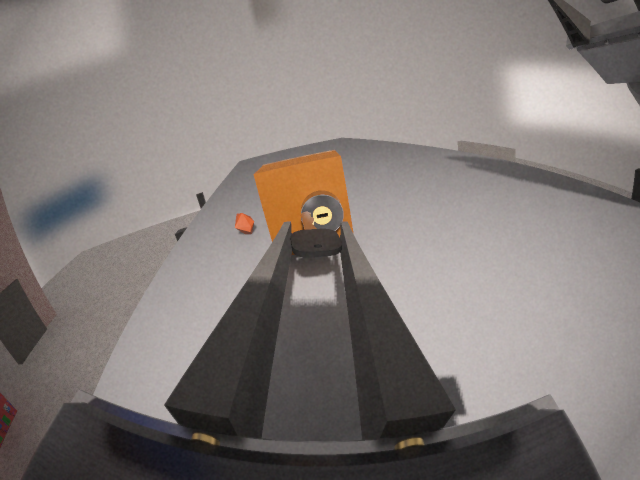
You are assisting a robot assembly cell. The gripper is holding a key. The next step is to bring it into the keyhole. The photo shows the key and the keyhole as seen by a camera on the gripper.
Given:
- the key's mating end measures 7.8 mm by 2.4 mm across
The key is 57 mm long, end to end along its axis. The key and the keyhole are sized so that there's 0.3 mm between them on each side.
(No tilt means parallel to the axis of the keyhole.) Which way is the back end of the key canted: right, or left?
It's canted right.
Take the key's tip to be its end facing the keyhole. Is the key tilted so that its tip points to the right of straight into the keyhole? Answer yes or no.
no
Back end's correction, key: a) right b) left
b
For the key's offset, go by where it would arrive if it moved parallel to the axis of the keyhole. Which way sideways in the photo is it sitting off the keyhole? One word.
left
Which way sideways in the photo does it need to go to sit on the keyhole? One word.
right
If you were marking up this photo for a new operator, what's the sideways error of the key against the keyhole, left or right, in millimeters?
Left, 11.2 mm
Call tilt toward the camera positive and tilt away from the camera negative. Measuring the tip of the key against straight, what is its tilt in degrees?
+3°
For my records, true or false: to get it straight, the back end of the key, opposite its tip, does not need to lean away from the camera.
True
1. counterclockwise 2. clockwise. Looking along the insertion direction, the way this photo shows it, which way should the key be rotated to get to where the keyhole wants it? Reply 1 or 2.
1
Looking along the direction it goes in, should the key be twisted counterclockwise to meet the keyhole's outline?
Yes.
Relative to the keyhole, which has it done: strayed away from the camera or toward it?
toward
